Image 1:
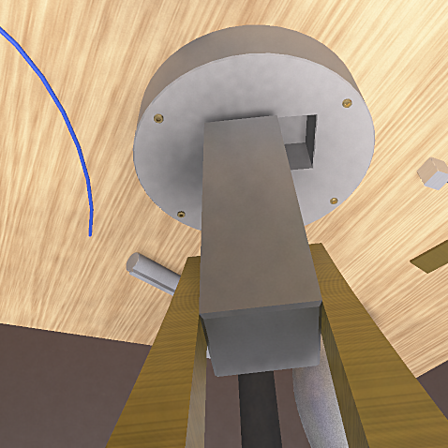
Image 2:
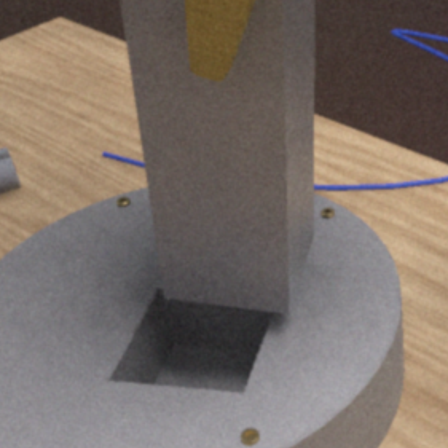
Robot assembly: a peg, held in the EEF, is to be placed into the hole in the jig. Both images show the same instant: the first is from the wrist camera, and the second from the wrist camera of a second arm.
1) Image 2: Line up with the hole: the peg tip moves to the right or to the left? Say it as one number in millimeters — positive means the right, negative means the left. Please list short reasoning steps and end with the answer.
Tip at (243, 268), hole at (197, 335)
Gap along the axis ≈ 9.6 mm
Pushed straight in, it lands at (247, 291)
Its miss has a component of 58.4 px to the right
Scale that way ≈ 3.33 px/mm
Offset = 58.4 / 3.33 = 17.5 mm
=> -17.5
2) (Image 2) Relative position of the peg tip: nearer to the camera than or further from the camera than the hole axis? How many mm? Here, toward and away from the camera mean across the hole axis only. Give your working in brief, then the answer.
Image 2: tip at (243, 268), hole at (197, 335)
Image 1: tip at (243, 147), hole at (280, 146)
Let g be the gap along the axis, d the offset away from image 2's camera, and s the offset to the right in image 2
s ≈ 17.5 mm
In image 2 it looks 16.5 mm out along the axis: 0.74 g + 0.67 d - 0.03 s = 16.5
In image 1 it looks -19.2 mm across the axis (right is positive): -0.96 d - 0.28 s = -19.2
Solving: g = 9.5 mm, d = 14.9 mm
=> 14.9 mm further
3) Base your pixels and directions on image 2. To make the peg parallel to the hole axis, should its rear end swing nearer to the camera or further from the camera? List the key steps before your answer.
If it were straight, the peg would be seen about 52° from end-on
It's seen about 50° from end-on
Its rear end leans 52 - 50 = 2° nearer to the camera, so its tip points further from the camera
=> Further
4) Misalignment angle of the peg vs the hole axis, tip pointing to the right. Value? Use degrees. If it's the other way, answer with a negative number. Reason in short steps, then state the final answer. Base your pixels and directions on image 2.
Tip at (243, 268)
50 mm back along its center line: (233, 127)
If it were straight, that would be at (215, 126)
The difference has a component of 16.8 px to the right
At about 3.73 px/mm, that's 16.8 / 3.73 = 4.5 mm
Its rear end leans asin(4.5 / 50) = 5° that way, so its tip points to the left
=> -5
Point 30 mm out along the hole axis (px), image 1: (287, 183)
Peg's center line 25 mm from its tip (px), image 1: (246, 176)
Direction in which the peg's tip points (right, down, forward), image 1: [-0.07, -0.60, 0.80]
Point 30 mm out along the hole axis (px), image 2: (177, 257)
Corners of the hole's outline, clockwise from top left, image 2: (158, 287), (278, 296), (242, 391), (108, 379)
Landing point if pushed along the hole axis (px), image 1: (242, 136)
